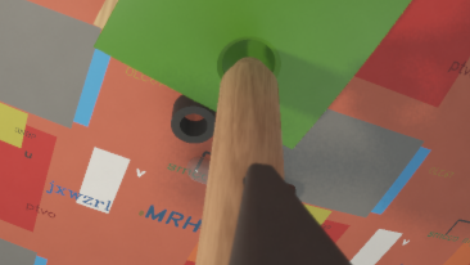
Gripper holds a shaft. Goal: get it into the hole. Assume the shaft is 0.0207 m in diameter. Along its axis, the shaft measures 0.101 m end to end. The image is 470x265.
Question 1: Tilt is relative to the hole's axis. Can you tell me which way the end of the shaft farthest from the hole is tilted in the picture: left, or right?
Left
